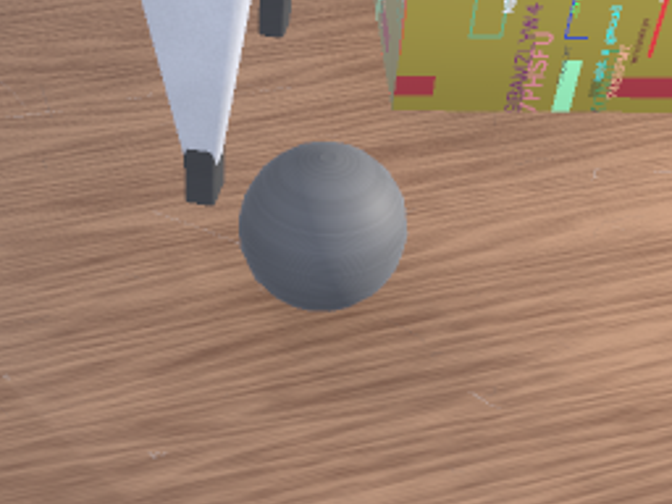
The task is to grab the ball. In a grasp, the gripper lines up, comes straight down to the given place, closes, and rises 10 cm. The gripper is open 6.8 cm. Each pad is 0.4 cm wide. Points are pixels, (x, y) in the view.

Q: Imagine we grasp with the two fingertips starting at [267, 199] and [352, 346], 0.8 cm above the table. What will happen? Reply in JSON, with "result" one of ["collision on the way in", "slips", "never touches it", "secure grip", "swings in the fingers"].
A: {"result": "secure grip"}
